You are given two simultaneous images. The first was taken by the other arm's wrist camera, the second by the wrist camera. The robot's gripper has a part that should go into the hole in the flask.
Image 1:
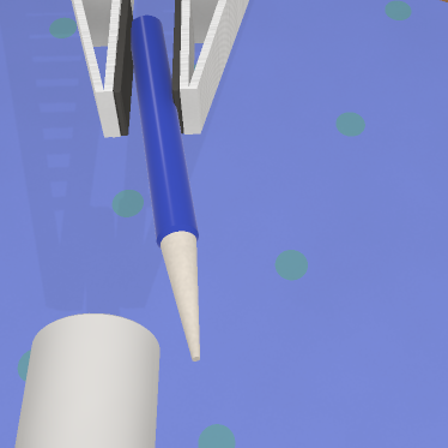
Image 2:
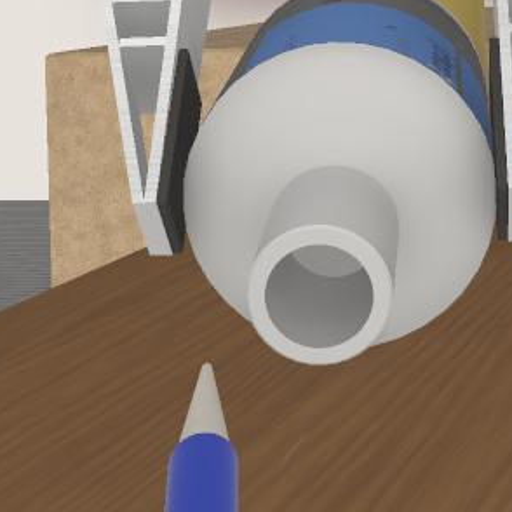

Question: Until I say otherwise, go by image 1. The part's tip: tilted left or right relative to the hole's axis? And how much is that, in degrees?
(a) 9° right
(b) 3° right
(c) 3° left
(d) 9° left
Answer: a
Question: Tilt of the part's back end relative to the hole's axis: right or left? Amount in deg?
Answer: Left, 9°
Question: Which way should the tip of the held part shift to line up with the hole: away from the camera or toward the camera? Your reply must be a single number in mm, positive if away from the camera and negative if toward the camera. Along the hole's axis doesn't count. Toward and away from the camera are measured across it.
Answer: -6.2
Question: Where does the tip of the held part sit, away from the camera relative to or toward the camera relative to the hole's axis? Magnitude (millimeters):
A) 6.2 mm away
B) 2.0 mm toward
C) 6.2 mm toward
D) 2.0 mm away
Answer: A
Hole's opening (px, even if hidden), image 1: (96, 348)
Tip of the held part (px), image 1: (196, 359)
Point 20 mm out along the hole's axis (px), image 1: (108, 240)
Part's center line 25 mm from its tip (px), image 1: (177, 233)
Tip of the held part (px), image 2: (206, 367)
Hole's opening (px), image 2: (319, 296)
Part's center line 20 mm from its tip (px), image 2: (203, 447)
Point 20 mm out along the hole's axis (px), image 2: (303, 369)
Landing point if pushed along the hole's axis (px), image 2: (210, 359)
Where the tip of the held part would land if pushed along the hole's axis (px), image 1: (195, 372)
